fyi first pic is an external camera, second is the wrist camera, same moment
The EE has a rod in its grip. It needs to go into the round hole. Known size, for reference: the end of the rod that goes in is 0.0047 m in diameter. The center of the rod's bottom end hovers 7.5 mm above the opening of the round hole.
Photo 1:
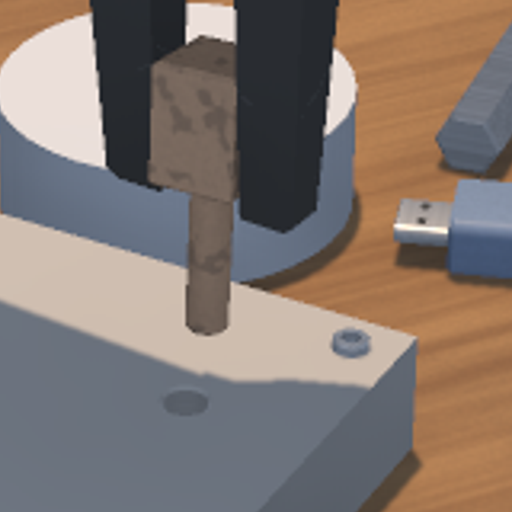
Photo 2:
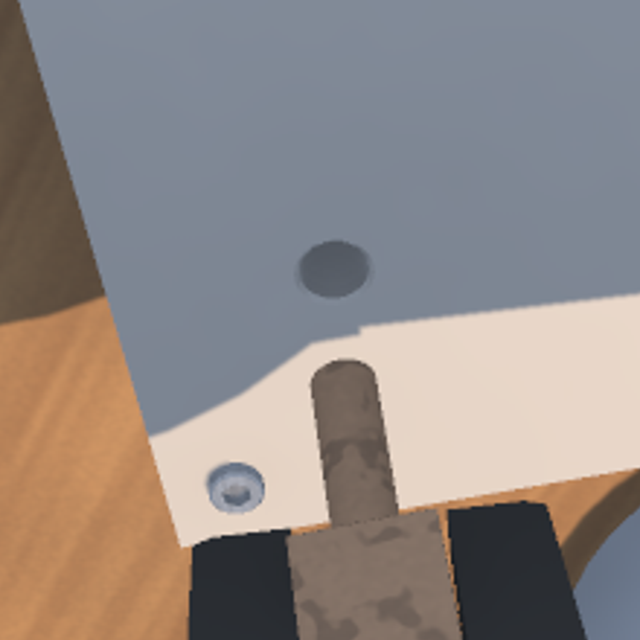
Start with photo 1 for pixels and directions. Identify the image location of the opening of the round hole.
(185, 400)
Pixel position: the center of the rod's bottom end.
(206, 327)
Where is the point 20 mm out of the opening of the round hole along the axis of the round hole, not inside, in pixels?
(185, 241)
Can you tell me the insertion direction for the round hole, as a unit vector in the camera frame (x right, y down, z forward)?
[0.01, 0.84, 0.55]
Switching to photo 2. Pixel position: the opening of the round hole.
(334, 273)
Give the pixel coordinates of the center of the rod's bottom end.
(342, 379)
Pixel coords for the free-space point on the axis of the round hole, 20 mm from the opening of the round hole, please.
(355, 455)
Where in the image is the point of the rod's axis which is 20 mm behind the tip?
(377, 598)
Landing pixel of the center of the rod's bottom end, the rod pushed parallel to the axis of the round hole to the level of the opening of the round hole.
(335, 313)
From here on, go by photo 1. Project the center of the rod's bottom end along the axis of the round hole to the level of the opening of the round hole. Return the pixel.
(206, 385)
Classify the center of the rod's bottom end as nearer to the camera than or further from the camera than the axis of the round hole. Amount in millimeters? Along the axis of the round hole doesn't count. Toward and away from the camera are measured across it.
further, 3 mm
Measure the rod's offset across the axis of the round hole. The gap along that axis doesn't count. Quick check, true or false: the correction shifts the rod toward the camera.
True
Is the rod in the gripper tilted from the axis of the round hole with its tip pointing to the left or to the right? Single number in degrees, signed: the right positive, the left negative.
-2
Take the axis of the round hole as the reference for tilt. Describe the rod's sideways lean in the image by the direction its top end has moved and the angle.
Right, 2°
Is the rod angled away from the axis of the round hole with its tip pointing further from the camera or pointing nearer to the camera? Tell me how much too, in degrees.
nearer, 6°
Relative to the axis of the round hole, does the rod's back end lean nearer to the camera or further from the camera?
further
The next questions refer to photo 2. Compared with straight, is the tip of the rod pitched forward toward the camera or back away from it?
The tip is pitched forward toward the camera.
